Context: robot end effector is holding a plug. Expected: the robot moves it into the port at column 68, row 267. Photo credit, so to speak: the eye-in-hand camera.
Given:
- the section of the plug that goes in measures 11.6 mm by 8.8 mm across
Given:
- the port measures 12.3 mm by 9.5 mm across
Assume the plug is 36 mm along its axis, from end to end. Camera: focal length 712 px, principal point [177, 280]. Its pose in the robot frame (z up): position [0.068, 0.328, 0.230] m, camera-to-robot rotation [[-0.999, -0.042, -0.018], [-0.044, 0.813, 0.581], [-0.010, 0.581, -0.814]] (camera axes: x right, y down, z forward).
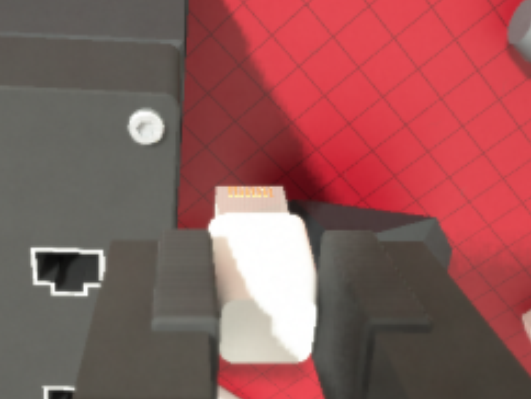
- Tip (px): [248, 202]
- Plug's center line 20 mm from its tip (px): [257, 266]
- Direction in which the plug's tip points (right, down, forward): [0.01, -0.58, 0.81]
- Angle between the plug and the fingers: 10°
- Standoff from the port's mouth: 1.7 mm
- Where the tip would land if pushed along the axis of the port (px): [247, 197]
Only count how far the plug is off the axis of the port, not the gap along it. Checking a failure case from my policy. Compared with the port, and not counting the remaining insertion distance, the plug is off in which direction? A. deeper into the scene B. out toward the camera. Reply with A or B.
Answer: B
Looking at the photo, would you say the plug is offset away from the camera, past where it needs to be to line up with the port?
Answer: No
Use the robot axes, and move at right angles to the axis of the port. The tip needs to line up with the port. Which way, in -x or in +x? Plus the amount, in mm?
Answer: 32.9 mm +x
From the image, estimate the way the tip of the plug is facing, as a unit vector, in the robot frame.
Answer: [0.00, 0.00, -1.00]
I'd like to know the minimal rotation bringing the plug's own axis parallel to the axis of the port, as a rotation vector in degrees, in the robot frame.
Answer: [0, 0, 0]
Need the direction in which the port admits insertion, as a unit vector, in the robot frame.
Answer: [0.00, 0.00, -1.00]
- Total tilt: 0°
